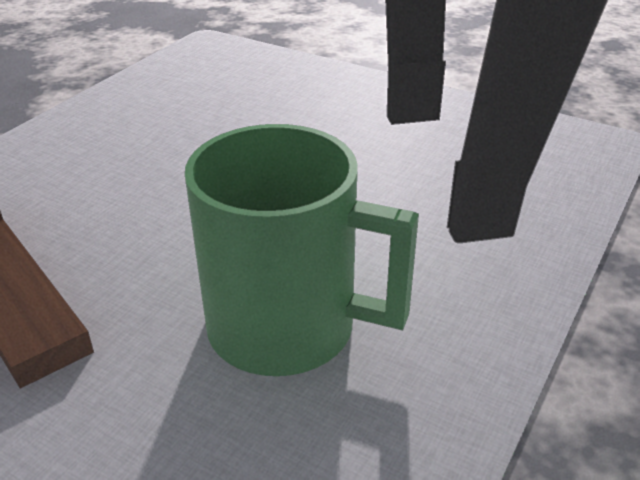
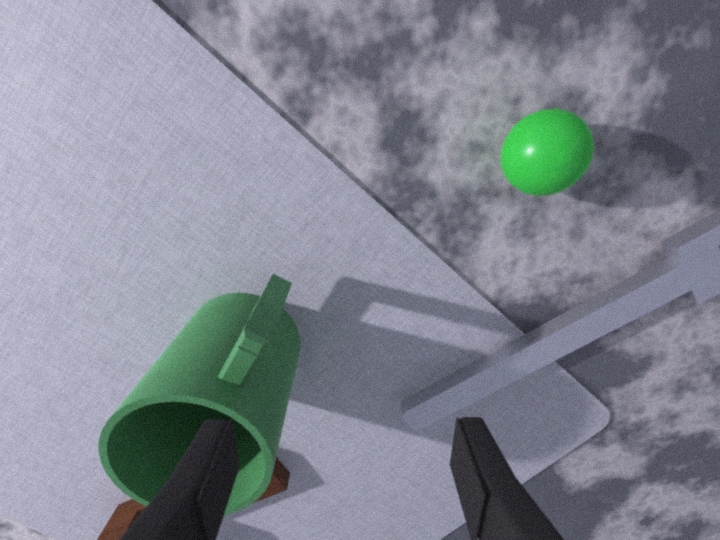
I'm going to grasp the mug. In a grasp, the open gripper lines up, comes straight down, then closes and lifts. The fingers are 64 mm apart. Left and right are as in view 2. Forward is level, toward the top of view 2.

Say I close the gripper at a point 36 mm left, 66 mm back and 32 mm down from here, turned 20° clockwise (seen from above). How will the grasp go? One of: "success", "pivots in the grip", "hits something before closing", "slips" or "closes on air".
closes on air
